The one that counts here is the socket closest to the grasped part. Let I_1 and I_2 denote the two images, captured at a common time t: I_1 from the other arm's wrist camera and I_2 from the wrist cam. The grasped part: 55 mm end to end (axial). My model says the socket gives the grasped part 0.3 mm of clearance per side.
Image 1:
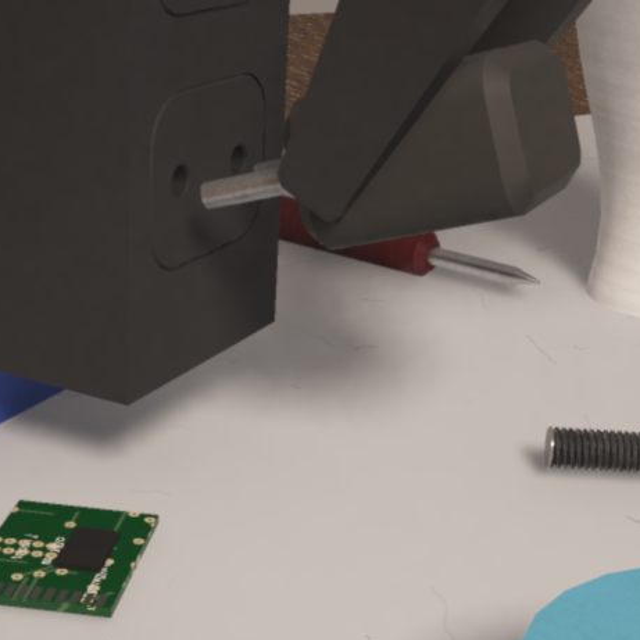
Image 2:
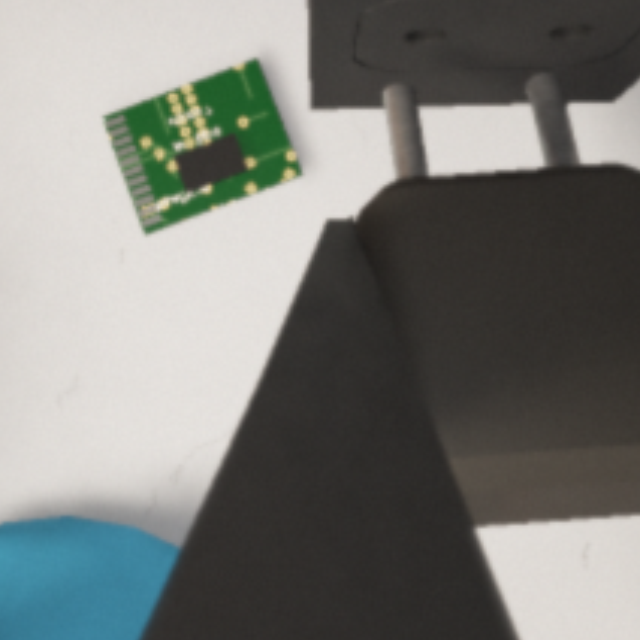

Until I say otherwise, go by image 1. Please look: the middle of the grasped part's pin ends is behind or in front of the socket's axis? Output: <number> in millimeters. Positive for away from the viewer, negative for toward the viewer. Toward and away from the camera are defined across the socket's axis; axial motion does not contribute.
-3.2

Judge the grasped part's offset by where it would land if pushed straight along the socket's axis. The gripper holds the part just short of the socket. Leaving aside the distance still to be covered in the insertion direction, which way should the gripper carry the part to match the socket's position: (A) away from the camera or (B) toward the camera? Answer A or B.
A

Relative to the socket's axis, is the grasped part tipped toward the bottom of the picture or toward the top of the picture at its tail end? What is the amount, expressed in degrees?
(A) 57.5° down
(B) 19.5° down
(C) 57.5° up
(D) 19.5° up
D

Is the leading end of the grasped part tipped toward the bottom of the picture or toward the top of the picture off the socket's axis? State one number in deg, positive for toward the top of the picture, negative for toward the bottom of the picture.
-19.5

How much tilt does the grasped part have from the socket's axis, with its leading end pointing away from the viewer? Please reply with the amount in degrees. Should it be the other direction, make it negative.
1.7

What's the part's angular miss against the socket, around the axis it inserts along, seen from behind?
1.8 degrees clockwise

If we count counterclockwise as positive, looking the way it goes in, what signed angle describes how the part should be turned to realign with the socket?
1.8°
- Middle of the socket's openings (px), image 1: (210, 170)
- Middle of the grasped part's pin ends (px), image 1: (231, 186)
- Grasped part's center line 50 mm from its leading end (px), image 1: (515, 127)
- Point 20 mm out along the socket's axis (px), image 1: (315, 189)
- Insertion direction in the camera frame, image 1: [-0.89, -0.22, 0.40]
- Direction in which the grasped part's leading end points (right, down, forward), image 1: [-0.89, 0.12, 0.44]
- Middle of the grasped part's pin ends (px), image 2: (470, 84)
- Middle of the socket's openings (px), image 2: (497, 34)
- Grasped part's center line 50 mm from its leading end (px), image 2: (545, 459)
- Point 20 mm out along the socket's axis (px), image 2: (504, 184)
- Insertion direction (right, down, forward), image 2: [-0.01, -0.99, 0.13]
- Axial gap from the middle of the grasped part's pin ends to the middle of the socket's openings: 6.3 mm
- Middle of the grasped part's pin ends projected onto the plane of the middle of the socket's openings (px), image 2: (468, 38)
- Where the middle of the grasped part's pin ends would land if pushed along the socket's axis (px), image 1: (199, 180)
